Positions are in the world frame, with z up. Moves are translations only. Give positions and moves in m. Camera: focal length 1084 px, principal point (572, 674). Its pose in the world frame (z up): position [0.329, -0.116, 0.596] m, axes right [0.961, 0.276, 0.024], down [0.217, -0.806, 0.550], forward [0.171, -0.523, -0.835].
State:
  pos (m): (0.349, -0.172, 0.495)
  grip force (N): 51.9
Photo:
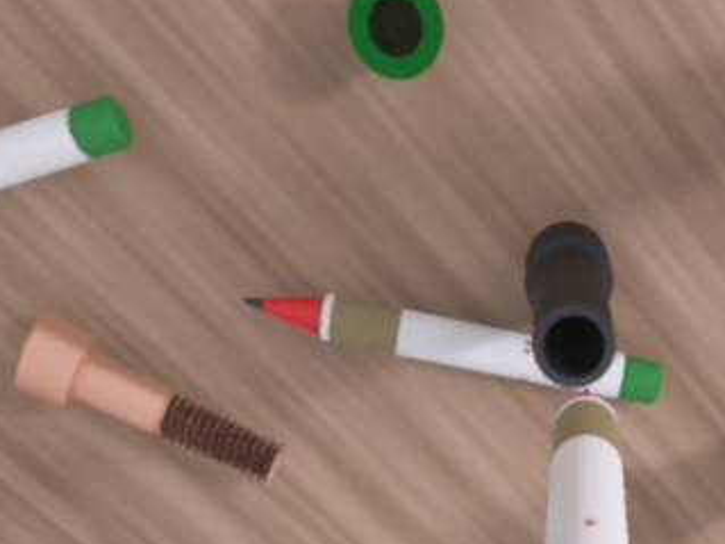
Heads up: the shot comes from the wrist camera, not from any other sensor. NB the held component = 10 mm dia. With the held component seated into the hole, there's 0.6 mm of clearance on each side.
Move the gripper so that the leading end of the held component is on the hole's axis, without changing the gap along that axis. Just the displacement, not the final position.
(-0.002, 0.002, 0.000)
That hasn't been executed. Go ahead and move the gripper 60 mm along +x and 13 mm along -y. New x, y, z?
(0.409, -0.185, 0.495)
